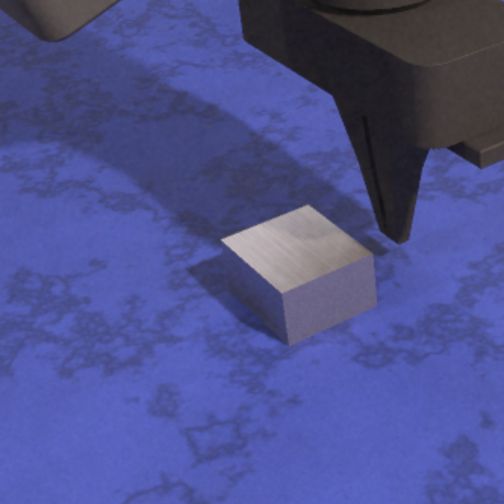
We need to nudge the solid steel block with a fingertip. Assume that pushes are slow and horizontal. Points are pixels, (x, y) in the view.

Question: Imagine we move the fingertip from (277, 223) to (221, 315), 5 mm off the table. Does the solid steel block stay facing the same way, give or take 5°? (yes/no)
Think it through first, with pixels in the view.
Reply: In the view, it goes mostly down.
The center of mass is at (299, 272). Projected to the push's height, it's at (300, 287).
The push's line passes left of the center of mass.
Pushing down, left of the center of mass, turns it counterclockwise.
Answer: no
